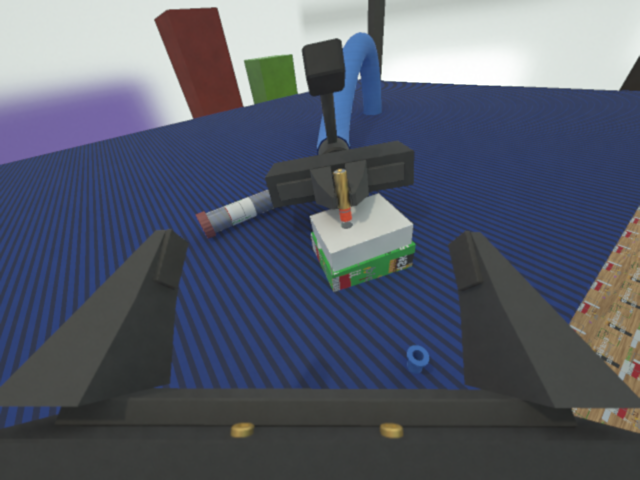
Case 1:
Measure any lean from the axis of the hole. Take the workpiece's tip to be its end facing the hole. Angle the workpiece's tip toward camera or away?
away
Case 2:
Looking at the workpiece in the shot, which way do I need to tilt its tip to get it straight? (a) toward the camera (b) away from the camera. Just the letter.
b
